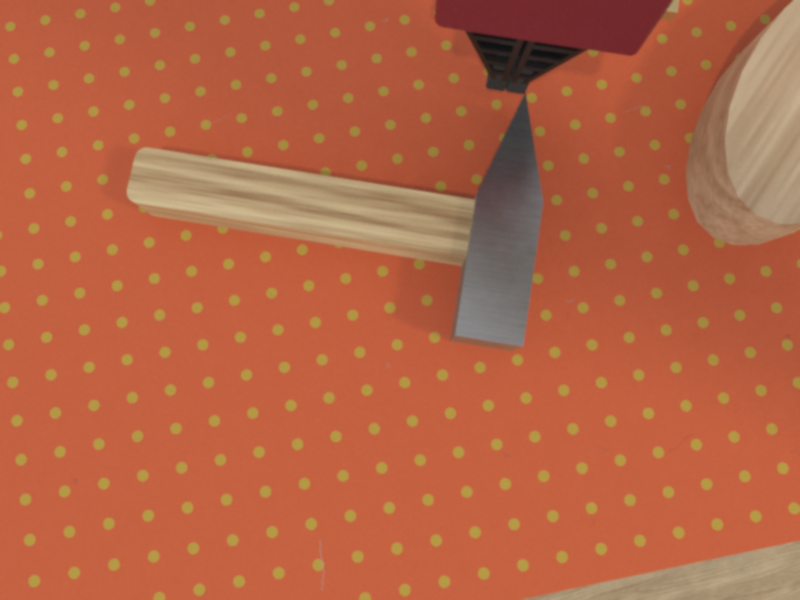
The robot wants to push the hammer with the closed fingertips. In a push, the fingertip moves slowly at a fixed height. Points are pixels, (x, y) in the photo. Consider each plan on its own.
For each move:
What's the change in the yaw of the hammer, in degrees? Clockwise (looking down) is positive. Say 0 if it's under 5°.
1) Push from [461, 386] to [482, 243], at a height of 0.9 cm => 0
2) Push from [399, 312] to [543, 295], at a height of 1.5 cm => -48
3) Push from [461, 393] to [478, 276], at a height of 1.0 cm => 0
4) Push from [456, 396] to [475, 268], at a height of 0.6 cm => 0
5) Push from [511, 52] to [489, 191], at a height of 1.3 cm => 6
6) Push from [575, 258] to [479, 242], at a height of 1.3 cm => 0
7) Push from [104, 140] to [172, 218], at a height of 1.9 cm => -9
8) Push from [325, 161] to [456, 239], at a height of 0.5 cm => -26
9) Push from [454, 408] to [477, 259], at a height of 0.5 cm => 0
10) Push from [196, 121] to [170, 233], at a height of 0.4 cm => -17
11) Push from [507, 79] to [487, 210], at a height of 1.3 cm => 8
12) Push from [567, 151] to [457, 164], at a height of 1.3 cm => -39
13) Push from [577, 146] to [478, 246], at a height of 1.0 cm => -21
